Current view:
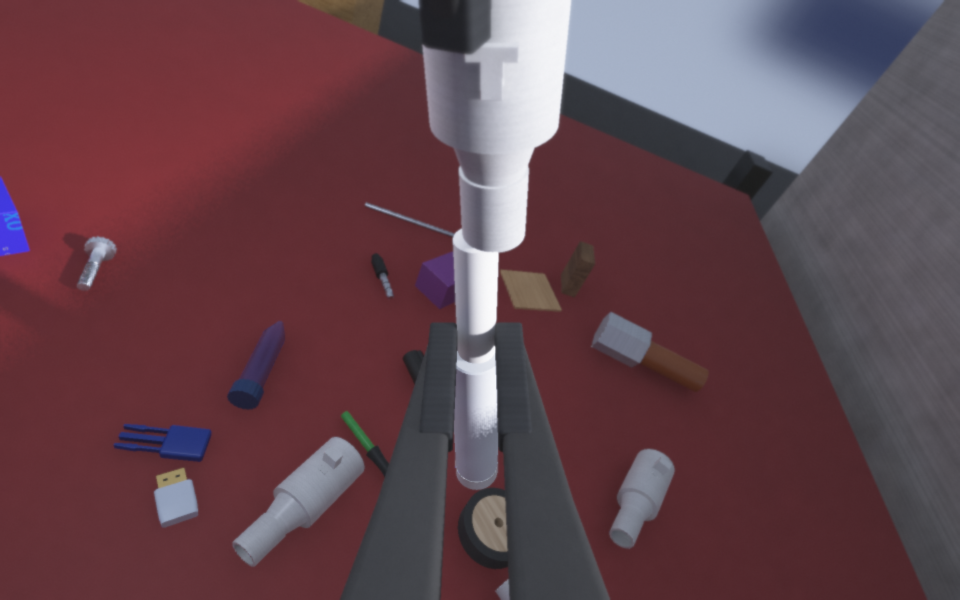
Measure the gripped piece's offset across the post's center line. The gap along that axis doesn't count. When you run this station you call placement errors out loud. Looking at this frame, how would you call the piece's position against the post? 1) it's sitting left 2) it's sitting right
2
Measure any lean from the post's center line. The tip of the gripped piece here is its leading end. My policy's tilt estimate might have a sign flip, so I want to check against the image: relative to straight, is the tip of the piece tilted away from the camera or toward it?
The tip is tilted away from the camera.
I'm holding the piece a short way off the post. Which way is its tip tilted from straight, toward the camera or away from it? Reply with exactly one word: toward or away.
away
